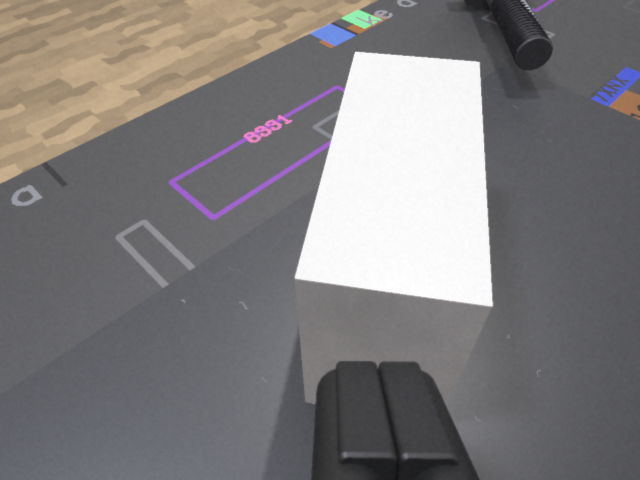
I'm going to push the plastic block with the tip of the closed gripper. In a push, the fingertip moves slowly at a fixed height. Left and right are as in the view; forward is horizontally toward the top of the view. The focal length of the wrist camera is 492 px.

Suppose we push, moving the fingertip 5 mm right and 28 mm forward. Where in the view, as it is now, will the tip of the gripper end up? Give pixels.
(387, 299)

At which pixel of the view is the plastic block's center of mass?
(394, 228)

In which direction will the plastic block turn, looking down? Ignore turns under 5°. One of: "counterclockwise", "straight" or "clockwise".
straight

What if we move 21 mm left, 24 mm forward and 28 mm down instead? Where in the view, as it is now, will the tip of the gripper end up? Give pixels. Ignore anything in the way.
(288, 367)

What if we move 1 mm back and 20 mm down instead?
(370, 446)

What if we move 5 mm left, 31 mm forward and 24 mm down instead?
(344, 337)
